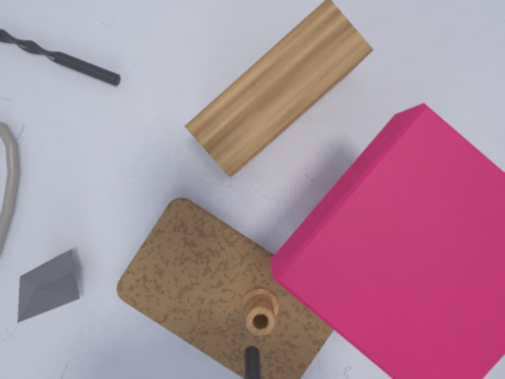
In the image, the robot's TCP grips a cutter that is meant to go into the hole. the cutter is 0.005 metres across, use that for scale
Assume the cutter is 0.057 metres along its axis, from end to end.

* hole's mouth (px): [260, 321]
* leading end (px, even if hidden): [251, 352]
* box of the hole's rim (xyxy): [252, 314, 268, 329]
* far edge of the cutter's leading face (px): [251, 359]
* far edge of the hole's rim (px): [260, 329]
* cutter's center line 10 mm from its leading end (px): [252, 369]
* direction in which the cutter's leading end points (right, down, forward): [-0.02, -0.05, 1.00]
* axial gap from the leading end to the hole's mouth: 21.4 mm
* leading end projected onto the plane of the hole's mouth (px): [252, 325]
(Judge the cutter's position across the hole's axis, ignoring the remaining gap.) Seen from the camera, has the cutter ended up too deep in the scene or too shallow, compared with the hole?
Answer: Too deep
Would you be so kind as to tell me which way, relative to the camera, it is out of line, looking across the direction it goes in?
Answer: Away from the camera
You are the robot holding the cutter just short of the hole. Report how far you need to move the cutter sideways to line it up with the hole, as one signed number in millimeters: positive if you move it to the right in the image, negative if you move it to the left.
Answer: +3.0 mm
